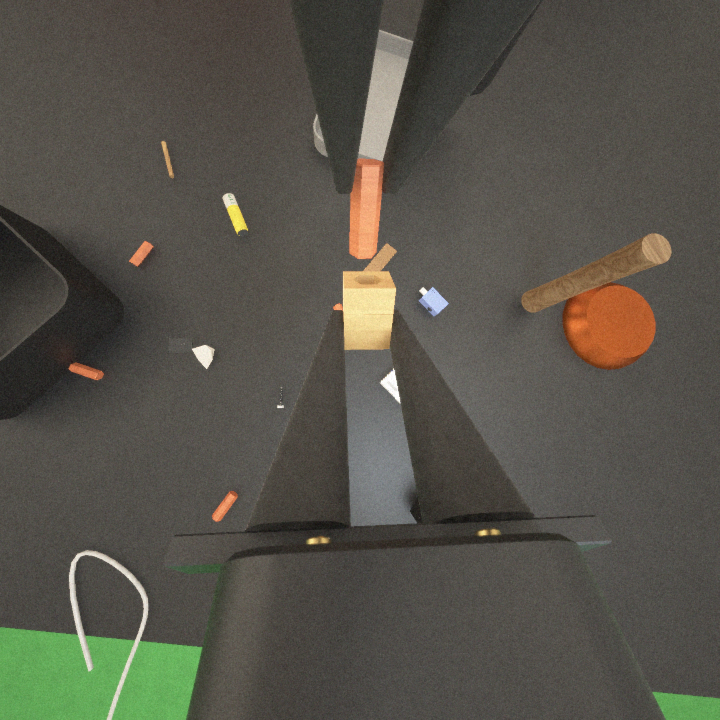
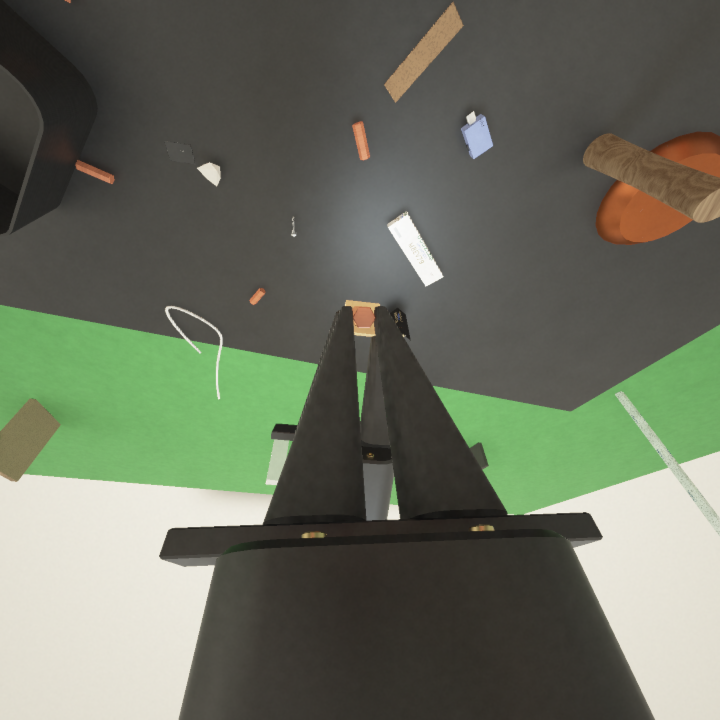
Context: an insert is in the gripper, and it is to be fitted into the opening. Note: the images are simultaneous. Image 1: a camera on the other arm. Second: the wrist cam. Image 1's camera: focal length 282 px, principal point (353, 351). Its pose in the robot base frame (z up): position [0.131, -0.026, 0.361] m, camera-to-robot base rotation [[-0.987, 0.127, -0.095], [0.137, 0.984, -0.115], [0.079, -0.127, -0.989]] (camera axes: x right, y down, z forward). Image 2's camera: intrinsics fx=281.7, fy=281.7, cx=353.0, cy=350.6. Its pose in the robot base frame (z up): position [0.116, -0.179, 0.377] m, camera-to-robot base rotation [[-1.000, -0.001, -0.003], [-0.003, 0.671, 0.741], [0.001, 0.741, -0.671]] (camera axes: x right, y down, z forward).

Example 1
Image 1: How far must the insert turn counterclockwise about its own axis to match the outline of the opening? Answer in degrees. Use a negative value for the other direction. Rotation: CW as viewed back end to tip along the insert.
-6

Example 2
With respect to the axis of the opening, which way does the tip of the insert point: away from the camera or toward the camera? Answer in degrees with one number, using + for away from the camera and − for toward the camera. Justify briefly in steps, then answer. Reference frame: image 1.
If it were straight, the insert would be seen about 74° from end-on
It's seen about 65° from end-on
Its back end leans 74 - 65 = 9° toward the camera, so its tip points away from the camera
Final answer: 9
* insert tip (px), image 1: (362, 253)
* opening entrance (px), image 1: (367, 279)
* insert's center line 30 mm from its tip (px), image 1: (368, 164)
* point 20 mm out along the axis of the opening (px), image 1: (370, 228)
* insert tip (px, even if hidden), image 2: (359, 314)
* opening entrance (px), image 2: (361, 317)
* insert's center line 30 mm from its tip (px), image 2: (364, 317)
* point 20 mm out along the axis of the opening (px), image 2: (365, 313)
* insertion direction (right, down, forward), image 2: [-0.07, -0.01, 1.00]
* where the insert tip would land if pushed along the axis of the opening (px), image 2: (357, 316)
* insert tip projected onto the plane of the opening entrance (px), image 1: (361, 279)
